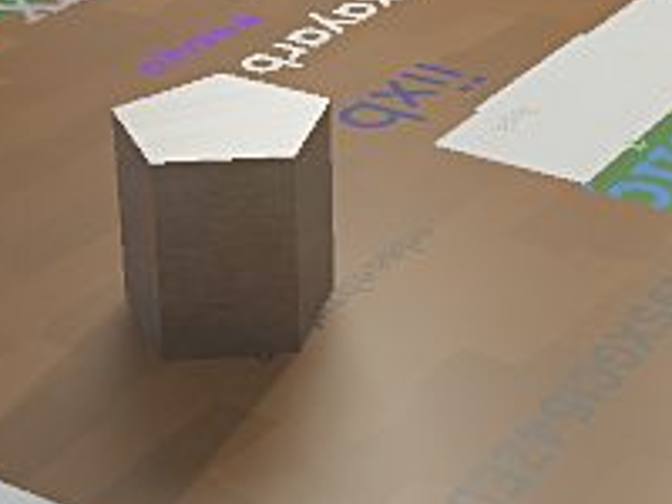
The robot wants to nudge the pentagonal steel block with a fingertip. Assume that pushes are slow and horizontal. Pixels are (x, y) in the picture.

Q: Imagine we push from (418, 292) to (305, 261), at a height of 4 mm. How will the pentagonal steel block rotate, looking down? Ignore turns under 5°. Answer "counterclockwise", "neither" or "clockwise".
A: counterclockwise
